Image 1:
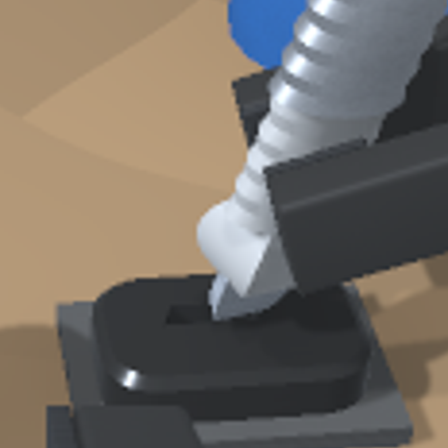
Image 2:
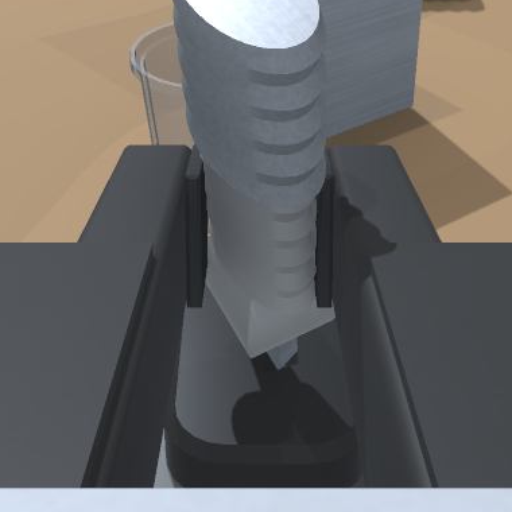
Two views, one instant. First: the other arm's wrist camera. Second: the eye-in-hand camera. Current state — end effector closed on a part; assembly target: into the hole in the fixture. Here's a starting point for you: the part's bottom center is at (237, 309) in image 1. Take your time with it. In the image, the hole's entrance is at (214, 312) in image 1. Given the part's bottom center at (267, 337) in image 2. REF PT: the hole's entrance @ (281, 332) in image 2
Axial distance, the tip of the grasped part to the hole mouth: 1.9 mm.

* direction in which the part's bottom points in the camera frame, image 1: [-0.24, 0.73, 0.63]
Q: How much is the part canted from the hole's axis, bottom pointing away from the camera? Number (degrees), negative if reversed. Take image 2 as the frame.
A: 16
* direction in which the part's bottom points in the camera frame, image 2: [0.04, 0.72, 0.69]
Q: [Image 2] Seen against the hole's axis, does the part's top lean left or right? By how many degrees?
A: left, 3°
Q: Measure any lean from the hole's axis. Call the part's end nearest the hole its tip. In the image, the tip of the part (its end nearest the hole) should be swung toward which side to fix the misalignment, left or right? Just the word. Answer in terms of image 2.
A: left
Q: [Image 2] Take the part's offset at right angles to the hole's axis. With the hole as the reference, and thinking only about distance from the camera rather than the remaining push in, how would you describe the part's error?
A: Closer to the camera than the target
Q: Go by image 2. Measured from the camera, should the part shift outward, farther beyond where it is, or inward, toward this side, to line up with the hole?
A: Outward
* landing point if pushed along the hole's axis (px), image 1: (237, 319)
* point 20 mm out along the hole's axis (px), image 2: (283, 219)
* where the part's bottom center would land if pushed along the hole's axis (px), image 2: (267, 347)
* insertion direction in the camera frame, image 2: [-0.01, 0.88, 0.48]
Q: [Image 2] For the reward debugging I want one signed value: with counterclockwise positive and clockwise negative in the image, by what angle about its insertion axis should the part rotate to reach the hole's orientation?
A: -27°
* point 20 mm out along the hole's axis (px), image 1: (221, 207)
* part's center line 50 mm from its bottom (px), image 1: (361, 37)
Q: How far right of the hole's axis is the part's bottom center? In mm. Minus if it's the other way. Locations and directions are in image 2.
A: -1.9
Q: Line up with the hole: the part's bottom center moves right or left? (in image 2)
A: right
